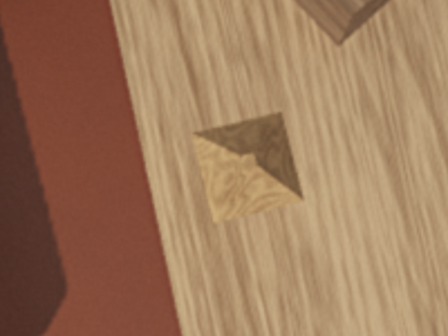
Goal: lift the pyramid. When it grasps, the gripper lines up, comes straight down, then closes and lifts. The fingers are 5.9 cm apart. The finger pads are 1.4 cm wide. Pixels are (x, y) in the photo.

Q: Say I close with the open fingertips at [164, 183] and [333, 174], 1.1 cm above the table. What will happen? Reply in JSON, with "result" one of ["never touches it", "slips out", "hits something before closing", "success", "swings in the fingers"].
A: {"result": "slips out"}
